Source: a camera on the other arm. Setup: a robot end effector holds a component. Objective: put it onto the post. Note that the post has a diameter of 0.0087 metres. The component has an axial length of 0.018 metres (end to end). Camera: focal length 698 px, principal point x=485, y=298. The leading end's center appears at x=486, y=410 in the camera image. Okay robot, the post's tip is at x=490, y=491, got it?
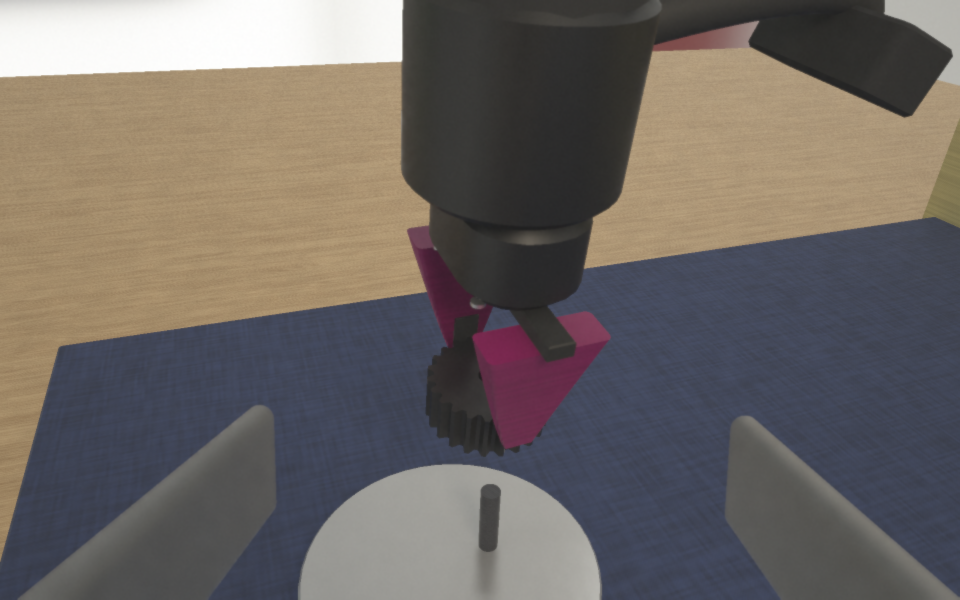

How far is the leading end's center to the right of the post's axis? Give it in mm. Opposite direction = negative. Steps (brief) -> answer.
Leading end at x=486, y=410, post at x=490, y=491
Gap along the axis ≈ 45.2 mm
Pushed straight on, it lands at x=482, y=494
Its miss has a component of 8.0 px to the left
Scale that way ≈ 2.36 px/mm
Offset = 8.0 / 2.36 = 3.4 mm
Answer: -3.4
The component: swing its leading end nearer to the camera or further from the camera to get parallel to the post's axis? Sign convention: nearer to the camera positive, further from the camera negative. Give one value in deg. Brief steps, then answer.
If it were straight, the component would be seen about 51° from end-on
It's seen about 45° from end-on
Its top leans 51 - 45 = 6° nearer to the camera, so its leading end points further from the camera
Answer: +6
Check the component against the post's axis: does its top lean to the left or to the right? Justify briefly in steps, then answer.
Leading end at x=486, y=410
10 mm back along its center line: x=488, y=391
If it were straight, that would be at x=487, y=389
The difference has a component of 1.3 px to the right
At about 2.62 px/mm, that's 1.3 / 2.62 = 0.5 mm
Its top leans asin(0.5 / 10) = 3° that way, so its leading end points to the left
Answer: Right
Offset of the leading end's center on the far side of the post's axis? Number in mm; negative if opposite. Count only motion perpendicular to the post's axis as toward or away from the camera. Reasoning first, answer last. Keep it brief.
Leading end at x=486, y=410, post at x=490, y=491
Gap along the axis ≈ 45.2 mm
Pushed straight on, it lands at x=482, y=494
Its miss has a component of 3.5 px nearer to the camera
Scale that way ≈ 1.75 px/mm
Offset = 3.5 / 1.75 = 2.0 mm
Answer: -2.0
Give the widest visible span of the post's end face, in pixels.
20
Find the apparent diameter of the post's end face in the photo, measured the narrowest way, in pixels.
15
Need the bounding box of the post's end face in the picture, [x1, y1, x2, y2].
[480, 483, 500, 498]
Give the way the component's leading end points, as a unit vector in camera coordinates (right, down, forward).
[-0.08, 0.81, 0.59]
